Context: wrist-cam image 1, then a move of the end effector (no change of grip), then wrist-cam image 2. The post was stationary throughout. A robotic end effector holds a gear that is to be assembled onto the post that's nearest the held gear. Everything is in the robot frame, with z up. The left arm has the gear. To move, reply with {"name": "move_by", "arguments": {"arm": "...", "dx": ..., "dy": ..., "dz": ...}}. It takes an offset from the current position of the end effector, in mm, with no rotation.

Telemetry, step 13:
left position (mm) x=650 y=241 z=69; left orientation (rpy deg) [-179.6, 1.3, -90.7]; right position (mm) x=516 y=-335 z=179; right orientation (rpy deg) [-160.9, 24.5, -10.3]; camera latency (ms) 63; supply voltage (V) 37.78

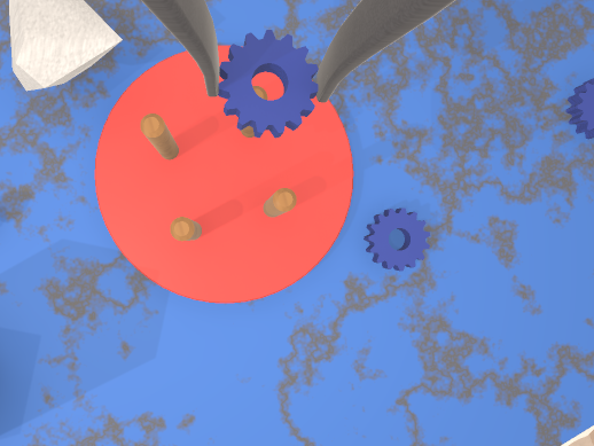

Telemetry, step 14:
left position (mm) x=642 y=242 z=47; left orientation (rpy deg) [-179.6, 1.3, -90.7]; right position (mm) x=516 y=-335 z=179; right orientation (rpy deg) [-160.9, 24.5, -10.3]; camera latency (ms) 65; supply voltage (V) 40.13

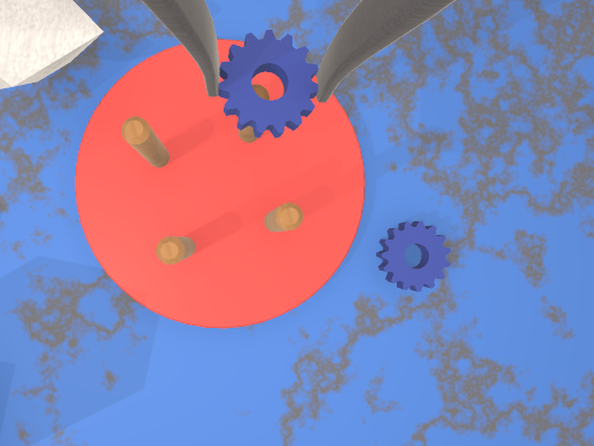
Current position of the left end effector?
x=642 y=242 z=47
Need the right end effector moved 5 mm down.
{"name": "move_by", "arguments": {"arm": "right", "dx": 0, "dy": 0, "dz": -5}}
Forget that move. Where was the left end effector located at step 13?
x=650 y=241 z=69
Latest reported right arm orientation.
[-160.9, 24.5, -10.3]
